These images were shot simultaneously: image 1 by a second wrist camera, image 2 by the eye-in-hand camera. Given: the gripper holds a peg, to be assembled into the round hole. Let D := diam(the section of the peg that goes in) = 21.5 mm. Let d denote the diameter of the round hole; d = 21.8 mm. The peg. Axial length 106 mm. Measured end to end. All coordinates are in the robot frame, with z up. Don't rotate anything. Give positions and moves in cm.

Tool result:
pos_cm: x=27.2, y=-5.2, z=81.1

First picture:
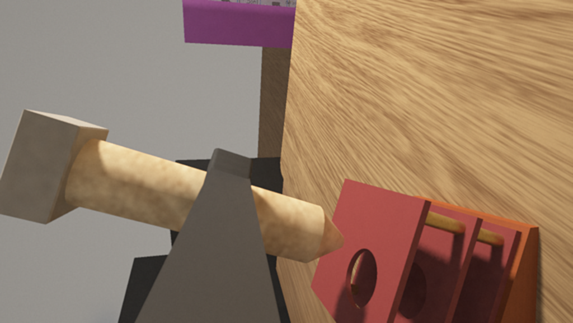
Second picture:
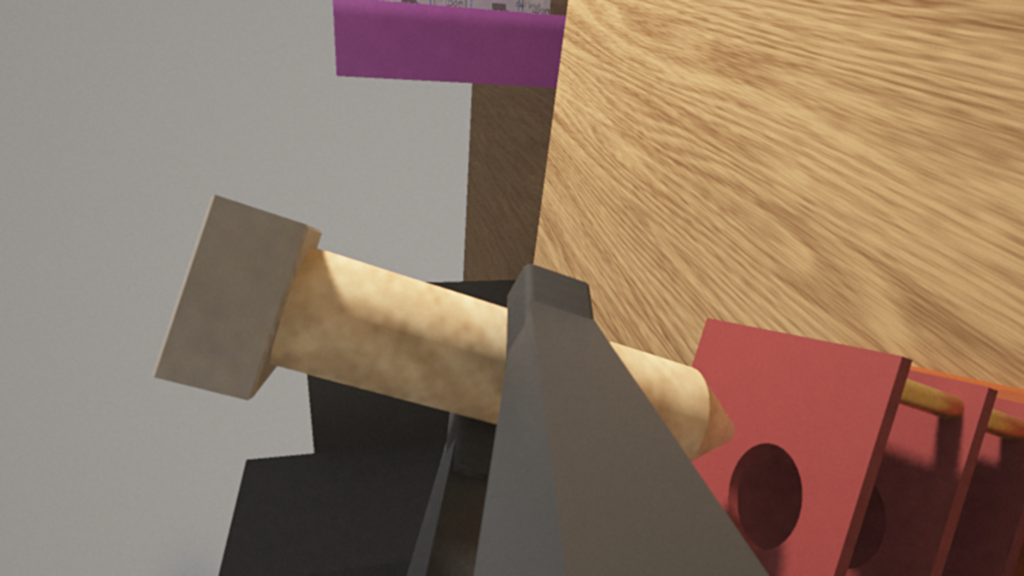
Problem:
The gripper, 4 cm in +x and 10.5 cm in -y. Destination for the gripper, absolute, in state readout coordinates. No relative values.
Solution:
x=31.2, y=-15.7, z=81.1
